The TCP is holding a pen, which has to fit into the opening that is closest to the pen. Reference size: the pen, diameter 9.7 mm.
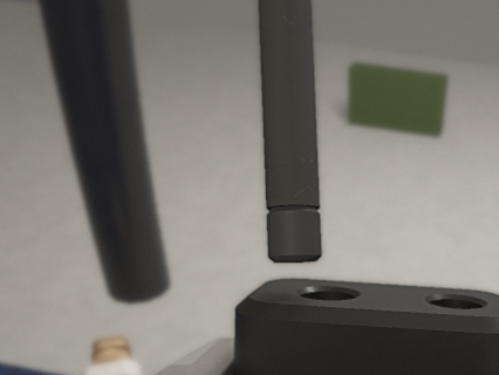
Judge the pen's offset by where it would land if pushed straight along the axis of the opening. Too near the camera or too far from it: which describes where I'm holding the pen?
Too near the camera.

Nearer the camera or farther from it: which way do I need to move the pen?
Farther from it.

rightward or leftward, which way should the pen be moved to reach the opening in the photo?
rightward

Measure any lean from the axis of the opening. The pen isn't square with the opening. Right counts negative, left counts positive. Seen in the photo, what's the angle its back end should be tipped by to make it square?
-4.2°

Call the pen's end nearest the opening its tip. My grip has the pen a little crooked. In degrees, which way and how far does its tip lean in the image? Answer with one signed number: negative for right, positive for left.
-4.2°

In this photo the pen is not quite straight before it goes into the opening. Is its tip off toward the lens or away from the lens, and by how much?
Toward the lens, 13.5°
